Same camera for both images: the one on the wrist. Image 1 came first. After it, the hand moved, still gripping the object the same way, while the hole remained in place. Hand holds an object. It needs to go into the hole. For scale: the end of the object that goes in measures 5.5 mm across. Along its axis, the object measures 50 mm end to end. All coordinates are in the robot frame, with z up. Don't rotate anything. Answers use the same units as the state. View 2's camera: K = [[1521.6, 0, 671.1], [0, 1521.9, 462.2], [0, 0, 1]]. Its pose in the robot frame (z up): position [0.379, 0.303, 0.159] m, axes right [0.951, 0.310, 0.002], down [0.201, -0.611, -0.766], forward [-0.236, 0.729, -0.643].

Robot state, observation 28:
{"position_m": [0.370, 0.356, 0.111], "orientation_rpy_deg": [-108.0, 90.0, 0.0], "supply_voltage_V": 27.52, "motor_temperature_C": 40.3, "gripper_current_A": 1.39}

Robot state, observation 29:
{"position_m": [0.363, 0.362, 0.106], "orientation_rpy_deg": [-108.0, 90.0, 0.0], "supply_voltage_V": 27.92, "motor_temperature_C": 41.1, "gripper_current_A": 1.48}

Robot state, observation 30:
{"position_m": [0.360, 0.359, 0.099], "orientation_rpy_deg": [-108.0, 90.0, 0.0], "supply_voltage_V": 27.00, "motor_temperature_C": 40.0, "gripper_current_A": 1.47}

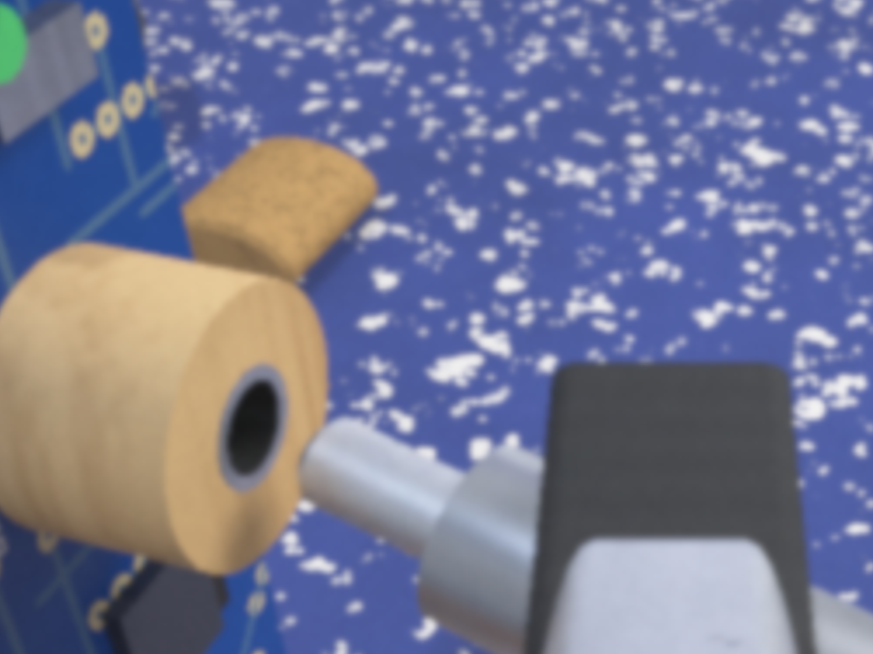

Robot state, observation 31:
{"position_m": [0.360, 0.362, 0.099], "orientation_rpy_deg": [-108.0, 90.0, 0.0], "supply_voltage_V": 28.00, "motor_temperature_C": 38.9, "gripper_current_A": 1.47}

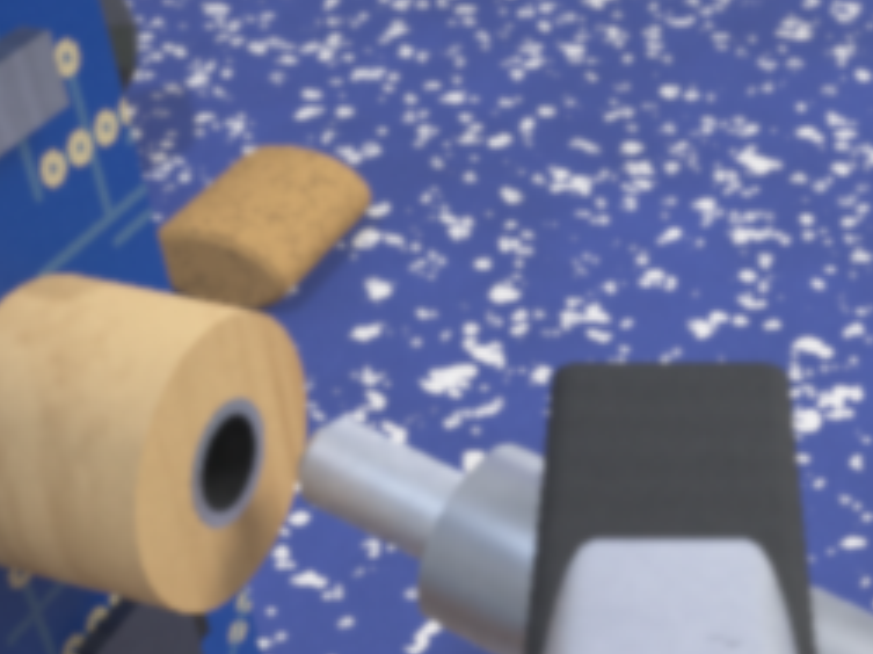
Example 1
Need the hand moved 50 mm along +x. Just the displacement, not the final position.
[0.050, 0.000, 0.000]
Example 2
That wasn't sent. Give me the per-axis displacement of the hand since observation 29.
[-0.003, 0.000, -0.007]
